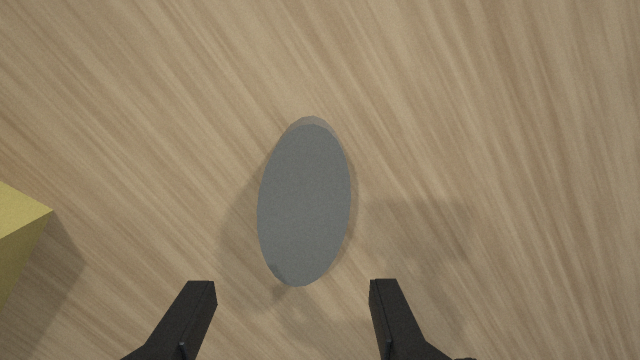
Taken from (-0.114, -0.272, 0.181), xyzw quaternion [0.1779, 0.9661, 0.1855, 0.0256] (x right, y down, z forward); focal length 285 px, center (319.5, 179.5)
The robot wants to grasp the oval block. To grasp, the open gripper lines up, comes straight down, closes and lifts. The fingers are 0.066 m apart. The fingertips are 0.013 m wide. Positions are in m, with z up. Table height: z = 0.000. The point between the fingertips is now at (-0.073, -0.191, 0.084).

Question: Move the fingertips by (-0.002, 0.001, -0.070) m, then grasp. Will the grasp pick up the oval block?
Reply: Yes.
